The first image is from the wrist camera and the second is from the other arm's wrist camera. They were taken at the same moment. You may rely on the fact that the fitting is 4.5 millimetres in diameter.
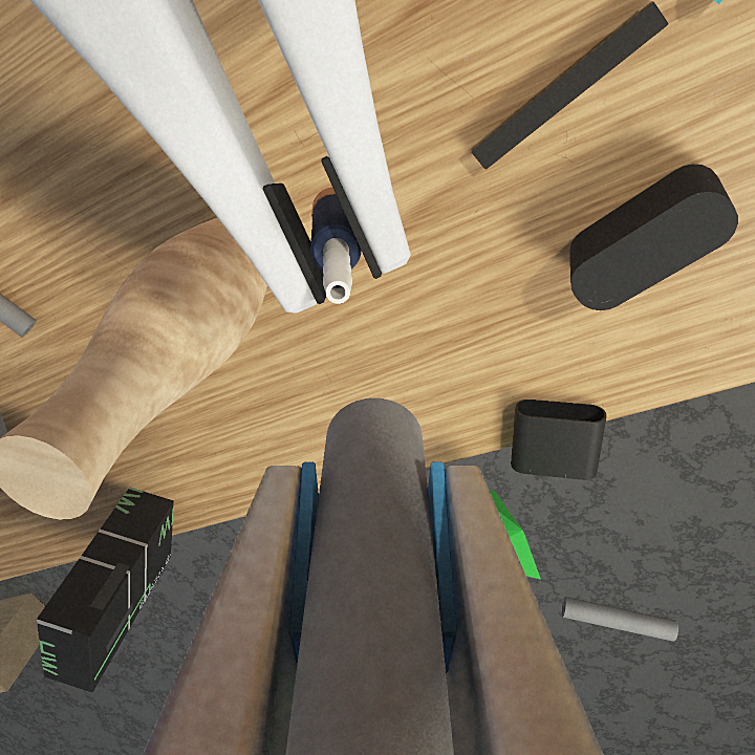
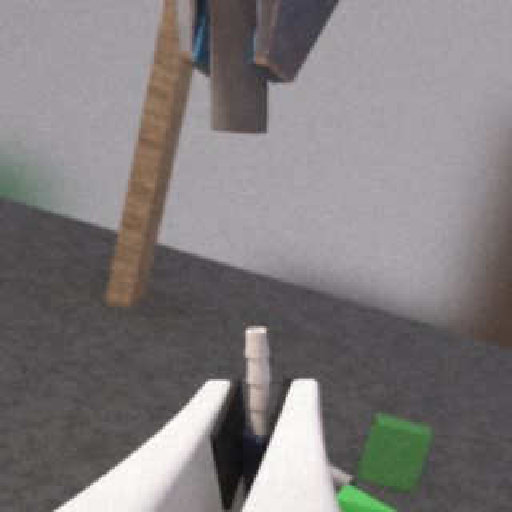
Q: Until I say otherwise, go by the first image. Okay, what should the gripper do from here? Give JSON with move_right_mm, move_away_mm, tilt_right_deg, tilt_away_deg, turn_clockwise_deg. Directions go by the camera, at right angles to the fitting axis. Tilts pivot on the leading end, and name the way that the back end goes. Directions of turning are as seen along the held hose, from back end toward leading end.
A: {"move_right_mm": -3.0, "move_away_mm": -3.1, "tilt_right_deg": 4, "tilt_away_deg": 0, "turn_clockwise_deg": 0}
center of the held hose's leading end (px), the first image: [374, 438]
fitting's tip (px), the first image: [338, 292]
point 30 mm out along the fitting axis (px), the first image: [342, 386]
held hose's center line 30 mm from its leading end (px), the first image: [371, 677]
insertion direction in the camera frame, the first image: [-0.06, -0.45, 0.89]
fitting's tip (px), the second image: [256, 330]
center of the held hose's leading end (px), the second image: [239, 131]
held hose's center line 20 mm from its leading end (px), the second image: [238, 9]
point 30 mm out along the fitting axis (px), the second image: [246, 168]
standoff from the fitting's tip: 36.3 mm
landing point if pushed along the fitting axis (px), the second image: [251, 325]
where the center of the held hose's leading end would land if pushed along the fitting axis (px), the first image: [359, 310]

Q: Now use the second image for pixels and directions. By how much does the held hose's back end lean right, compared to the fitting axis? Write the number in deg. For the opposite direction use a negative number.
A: 3

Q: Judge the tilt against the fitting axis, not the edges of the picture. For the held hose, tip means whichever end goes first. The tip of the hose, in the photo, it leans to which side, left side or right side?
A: left
